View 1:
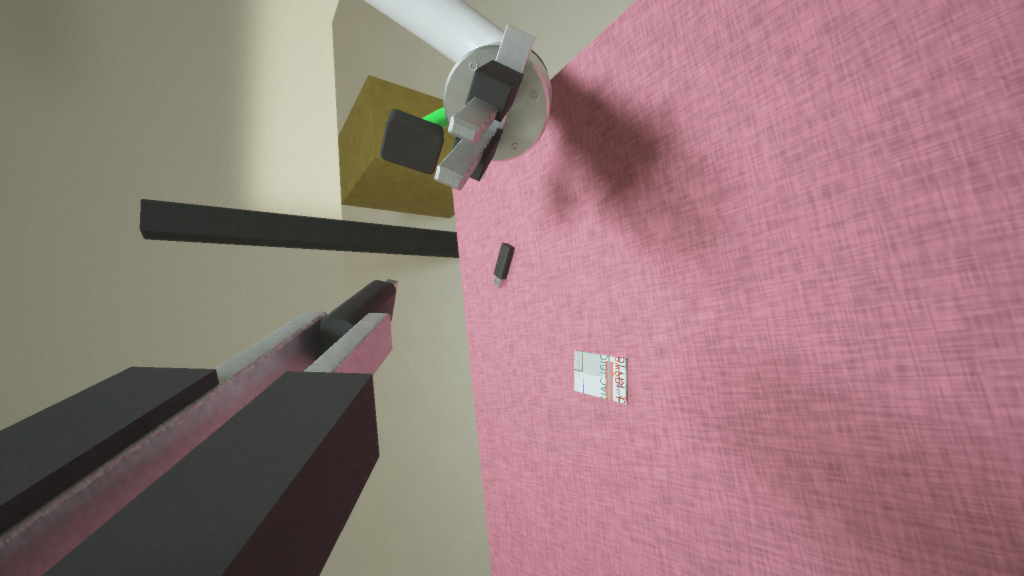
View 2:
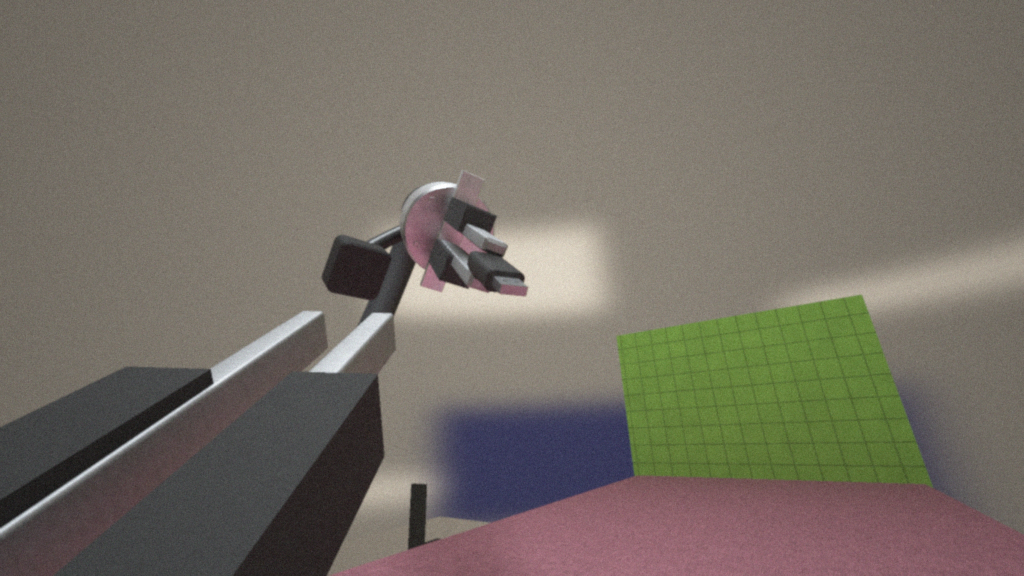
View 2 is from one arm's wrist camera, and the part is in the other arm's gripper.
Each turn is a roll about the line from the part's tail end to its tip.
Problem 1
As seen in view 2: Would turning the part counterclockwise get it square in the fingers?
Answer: no
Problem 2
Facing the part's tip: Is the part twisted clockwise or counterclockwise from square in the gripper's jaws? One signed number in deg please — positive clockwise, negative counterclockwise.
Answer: -12
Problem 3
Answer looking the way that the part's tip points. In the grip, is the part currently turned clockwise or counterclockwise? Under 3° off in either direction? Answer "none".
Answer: clockwise
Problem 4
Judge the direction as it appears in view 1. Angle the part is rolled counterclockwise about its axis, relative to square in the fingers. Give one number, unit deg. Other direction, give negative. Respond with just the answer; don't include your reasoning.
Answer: -12
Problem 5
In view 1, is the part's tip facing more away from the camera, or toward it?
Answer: away
